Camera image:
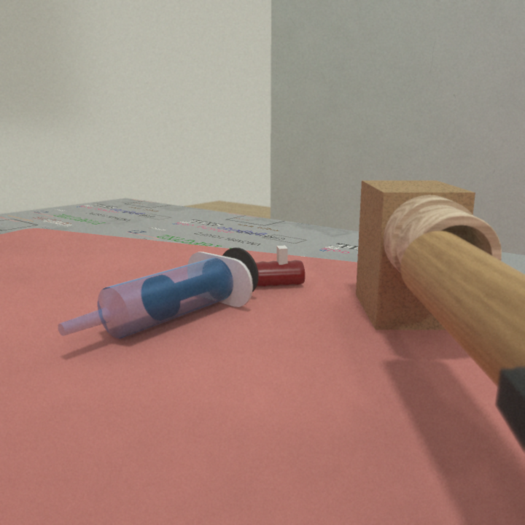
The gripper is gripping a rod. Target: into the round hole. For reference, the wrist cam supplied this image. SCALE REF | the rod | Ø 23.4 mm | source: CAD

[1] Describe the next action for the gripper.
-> Move the rod 9.8 mm right. Then guide it straight in.
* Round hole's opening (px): [457, 258]
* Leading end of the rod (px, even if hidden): [433, 263]
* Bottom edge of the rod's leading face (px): [431, 290]
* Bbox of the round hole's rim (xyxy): [422, 225, 492, 291]
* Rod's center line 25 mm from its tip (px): [461, 286]
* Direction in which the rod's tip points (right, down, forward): [0.00, -0.26, 0.97]
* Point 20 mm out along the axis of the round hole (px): [481, 275]
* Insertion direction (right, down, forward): [0.00, -0.26, 0.97]
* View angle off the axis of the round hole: 25°
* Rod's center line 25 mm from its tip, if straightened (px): [461, 286]
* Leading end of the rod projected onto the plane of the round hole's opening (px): [429, 259]
